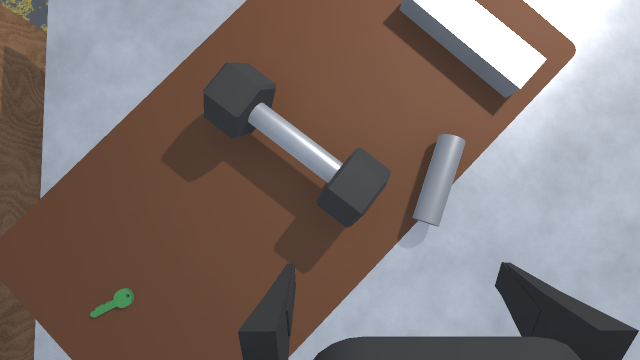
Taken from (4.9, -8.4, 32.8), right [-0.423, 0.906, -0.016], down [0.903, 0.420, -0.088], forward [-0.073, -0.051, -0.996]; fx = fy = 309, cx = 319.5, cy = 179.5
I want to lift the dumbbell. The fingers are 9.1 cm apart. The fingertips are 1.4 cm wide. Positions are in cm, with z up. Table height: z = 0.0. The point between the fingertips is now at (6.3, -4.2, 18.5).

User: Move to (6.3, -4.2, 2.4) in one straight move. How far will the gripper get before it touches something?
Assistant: All the way

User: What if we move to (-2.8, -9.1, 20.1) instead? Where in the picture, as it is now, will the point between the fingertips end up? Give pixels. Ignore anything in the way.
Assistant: (386, 37)

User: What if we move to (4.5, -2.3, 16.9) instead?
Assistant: (438, 250)
